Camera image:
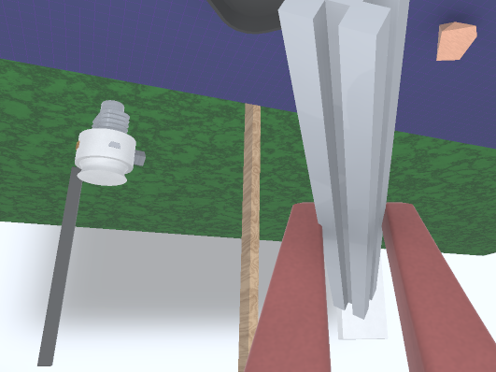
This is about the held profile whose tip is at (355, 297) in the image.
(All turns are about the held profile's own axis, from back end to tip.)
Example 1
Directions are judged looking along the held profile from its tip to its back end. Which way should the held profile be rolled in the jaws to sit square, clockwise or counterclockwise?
Clockwise

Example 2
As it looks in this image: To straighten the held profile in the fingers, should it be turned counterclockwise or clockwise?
Counterclockwise

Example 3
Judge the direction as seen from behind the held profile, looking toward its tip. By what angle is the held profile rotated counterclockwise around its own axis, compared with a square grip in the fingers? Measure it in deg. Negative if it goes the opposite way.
-26
